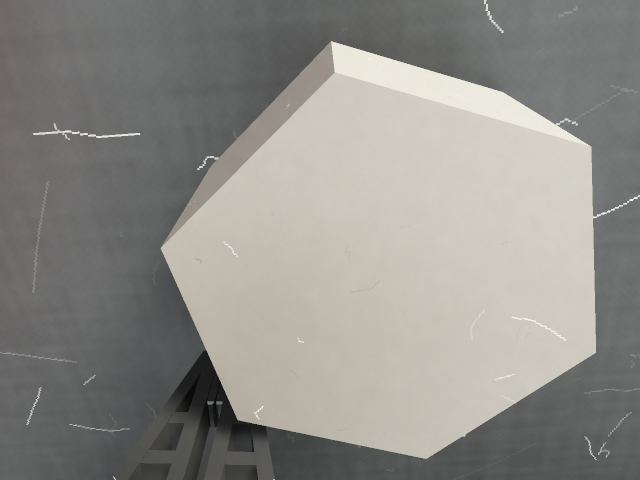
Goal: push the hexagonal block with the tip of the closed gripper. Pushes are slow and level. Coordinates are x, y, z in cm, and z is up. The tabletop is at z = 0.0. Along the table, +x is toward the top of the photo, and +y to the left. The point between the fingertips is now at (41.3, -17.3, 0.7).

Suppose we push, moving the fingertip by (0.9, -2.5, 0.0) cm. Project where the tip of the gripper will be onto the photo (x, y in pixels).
(347, 330)

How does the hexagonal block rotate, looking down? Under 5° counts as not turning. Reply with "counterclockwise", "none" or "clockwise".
counterclockwise

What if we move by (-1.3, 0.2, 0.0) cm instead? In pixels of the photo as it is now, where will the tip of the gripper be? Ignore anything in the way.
(225, 407)

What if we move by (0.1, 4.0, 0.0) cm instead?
(38, 357)

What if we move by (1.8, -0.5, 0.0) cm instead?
(245, 289)

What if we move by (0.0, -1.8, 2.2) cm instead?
(310, 447)
